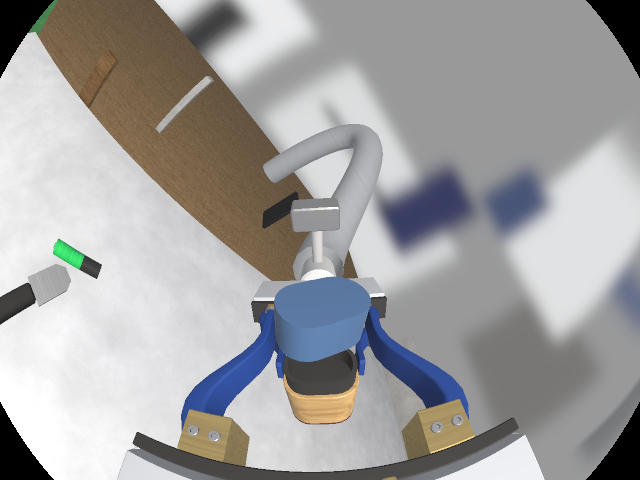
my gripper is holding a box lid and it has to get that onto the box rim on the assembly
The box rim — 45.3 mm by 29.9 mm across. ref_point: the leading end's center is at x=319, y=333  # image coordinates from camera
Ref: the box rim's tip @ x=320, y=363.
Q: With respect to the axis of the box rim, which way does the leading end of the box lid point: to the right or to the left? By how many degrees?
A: 7 degrees left
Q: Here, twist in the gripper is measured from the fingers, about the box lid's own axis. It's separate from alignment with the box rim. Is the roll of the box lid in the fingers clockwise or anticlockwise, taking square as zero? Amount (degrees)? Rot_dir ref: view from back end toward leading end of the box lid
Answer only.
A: 26 degrees anticlockwise
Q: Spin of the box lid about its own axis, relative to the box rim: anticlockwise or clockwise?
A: anticlockwise
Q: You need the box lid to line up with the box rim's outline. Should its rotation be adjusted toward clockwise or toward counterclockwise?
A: It should be adjusted toward clockwise.
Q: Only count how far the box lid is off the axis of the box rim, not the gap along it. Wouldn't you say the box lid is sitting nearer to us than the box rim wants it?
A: No
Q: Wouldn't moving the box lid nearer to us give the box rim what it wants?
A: Yes
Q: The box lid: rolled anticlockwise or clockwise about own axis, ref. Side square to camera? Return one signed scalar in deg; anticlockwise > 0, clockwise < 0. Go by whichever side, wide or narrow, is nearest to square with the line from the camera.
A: 33
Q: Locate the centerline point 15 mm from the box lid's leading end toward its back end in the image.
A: x=322, y=314
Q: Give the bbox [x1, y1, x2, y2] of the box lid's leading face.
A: [275, 310, 360, 361]
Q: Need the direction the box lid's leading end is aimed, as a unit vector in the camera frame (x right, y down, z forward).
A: [-0.09, 0.91, 0.40]
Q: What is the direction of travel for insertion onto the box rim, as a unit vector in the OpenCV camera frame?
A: [0.03, 0.91, 0.41]
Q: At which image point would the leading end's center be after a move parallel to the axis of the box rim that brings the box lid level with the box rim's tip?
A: x=320, y=356
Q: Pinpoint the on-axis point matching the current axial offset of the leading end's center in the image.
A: x=319, y=340
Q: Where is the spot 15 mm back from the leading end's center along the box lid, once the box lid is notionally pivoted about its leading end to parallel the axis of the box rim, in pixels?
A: x=318, y=314
